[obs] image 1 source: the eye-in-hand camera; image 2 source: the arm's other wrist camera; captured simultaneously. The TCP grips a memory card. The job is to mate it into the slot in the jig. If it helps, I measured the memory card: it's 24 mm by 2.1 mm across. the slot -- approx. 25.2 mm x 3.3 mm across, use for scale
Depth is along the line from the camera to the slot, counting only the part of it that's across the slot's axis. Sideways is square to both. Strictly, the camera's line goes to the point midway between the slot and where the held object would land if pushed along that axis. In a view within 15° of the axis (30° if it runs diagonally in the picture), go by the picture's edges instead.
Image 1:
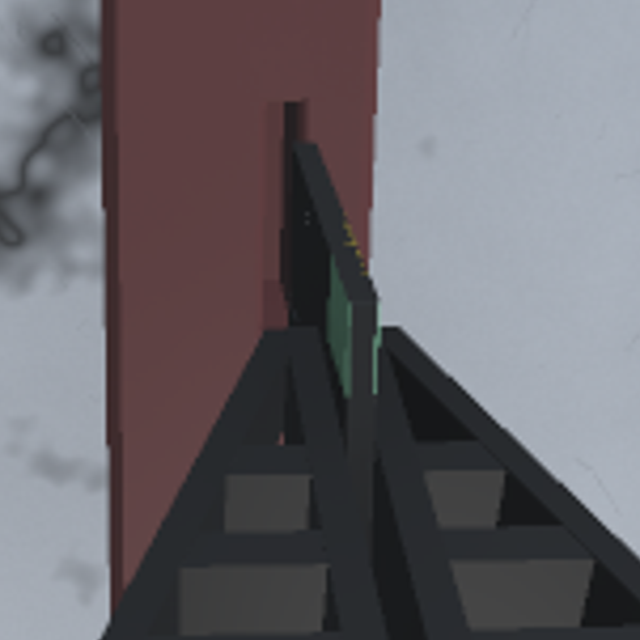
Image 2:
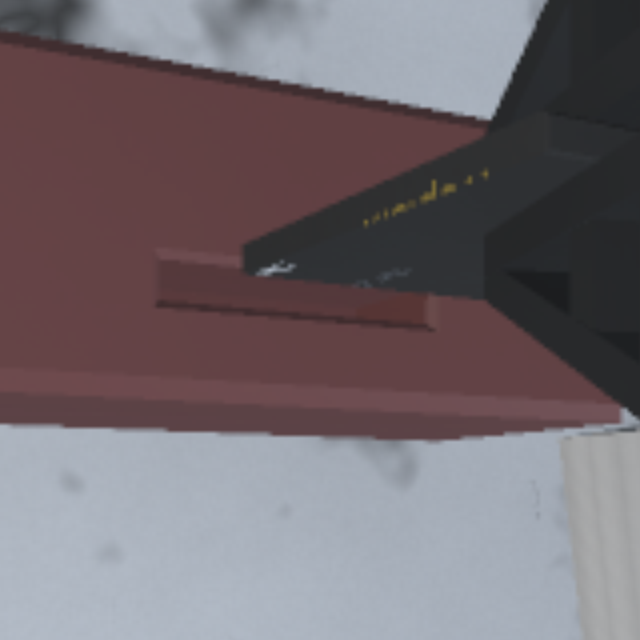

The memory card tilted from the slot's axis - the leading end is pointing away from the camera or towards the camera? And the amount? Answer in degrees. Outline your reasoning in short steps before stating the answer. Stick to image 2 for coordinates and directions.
Leading end at (383, 276)
10 mm back along its center line: (465, 249)
If it were straight, that would be at (461, 250)
The difference has a component of 4.1 px away from the camera
At about 11.97 px/mm, that's 4.1 / 11.97 = 0.3 mm
Its rear end leans asin(0.3 / 10) = 2° that way, so its leading end points towards the camera
Answer: Towards, 2°

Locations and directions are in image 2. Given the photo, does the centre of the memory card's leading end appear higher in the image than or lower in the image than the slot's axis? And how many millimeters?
Lower, 0.8 mm
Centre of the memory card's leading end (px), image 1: (301, 265)
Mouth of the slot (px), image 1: (280, 223)
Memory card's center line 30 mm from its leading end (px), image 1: (354, 448)
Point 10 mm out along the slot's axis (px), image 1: (293, 268)
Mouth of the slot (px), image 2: (304, 292)
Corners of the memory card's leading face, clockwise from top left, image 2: (240, 245), (509, 277), (509, 303), (241, 275)
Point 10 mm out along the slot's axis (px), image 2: (366, 270)
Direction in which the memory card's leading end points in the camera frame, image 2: [-0.48, 0.01, 0.88]
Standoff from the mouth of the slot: 11.0 mm
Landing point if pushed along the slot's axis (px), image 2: (312, 299)
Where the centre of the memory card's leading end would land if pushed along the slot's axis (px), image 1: (286, 215)
